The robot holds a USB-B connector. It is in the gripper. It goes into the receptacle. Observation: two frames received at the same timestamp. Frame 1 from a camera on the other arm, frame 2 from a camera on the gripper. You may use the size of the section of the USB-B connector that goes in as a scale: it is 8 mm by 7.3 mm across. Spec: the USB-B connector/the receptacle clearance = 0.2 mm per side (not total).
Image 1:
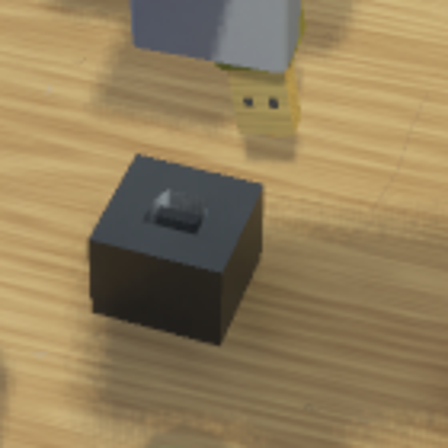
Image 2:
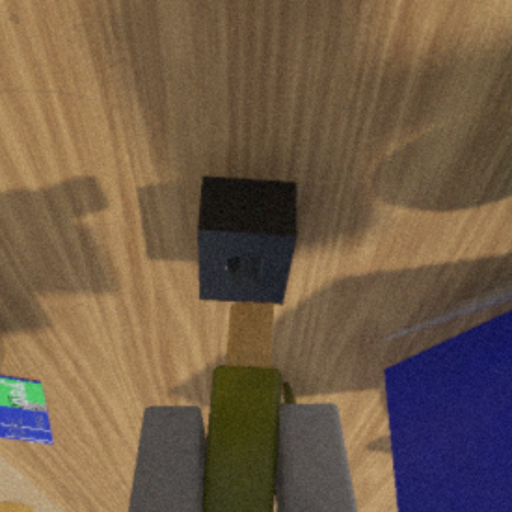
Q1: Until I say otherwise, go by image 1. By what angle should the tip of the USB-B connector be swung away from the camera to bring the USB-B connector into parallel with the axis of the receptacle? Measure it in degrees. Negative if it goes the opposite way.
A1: 5
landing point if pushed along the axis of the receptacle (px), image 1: [267, 239]
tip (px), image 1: [272, 120]
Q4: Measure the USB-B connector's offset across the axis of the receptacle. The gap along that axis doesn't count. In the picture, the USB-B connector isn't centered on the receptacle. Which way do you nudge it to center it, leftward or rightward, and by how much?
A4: Leftward, 13.4 mm
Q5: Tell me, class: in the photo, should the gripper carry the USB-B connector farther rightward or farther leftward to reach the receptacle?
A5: It should carry it farther leftward.
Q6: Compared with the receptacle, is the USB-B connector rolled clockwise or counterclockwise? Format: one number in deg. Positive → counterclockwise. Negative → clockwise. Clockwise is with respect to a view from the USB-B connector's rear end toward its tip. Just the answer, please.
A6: 4
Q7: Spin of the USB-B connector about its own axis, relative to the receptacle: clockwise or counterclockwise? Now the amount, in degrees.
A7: counterclockwise, 4 degrees
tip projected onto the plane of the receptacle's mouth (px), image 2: [255, 216]
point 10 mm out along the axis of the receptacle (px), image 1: [177, 161]
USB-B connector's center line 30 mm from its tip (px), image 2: [240, 483]
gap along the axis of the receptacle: 23.1 mm
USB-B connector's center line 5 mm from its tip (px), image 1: [268, 91]
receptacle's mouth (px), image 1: [177, 211]
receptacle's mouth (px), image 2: [244, 270]
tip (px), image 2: [252, 313]
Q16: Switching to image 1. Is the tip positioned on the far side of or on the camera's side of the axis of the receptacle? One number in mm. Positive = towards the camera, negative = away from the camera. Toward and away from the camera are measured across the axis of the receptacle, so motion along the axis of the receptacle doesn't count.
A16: 5.6
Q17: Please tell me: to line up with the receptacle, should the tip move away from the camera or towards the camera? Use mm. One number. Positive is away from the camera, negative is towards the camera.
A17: 5.6
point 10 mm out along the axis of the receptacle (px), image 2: [242, 307]
